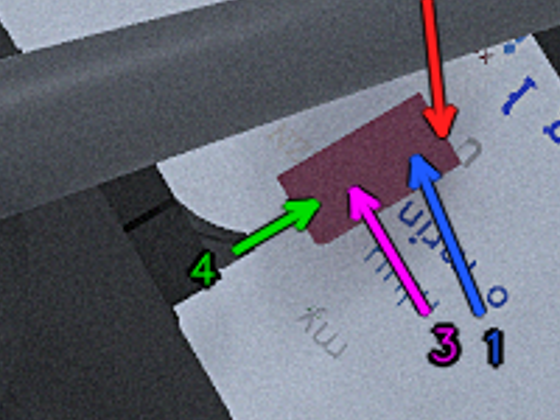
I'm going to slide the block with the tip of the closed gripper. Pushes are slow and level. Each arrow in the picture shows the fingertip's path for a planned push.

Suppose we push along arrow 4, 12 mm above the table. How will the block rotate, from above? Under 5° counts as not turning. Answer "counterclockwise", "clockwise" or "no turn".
no turn
